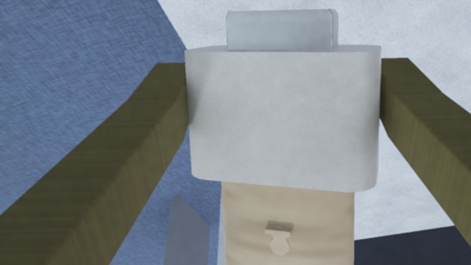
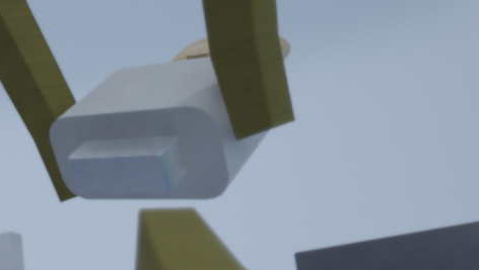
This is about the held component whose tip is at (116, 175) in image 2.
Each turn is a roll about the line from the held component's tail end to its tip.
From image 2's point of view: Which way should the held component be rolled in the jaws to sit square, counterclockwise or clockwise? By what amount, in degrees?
Counterclockwise, 16°
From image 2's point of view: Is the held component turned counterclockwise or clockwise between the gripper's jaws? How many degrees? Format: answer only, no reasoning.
Clockwise, 16°
